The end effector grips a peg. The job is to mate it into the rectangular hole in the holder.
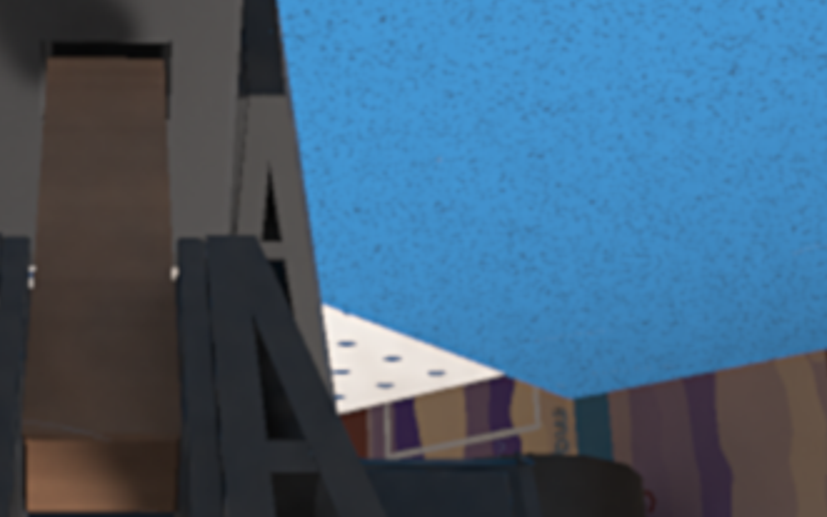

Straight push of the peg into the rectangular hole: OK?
Yes. It's lined up and straight, so push it straight in.

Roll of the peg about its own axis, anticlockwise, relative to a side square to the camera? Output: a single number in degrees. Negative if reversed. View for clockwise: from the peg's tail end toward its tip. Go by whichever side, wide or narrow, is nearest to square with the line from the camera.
0
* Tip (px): (105, 90)
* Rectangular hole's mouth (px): (105, 80)
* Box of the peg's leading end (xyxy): [47, 56, 163, 123]
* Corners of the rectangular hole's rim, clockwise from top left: (46, 44), (165, 45), (163, 114), (46, 113)
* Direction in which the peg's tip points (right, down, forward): [-0.01, -0.51, 0.86]
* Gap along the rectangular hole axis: 1.7 mm
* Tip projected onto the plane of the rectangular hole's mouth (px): (105, 80)
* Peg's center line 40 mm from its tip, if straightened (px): (102, 398)
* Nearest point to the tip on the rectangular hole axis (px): (105, 90)
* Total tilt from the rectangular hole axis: 0°
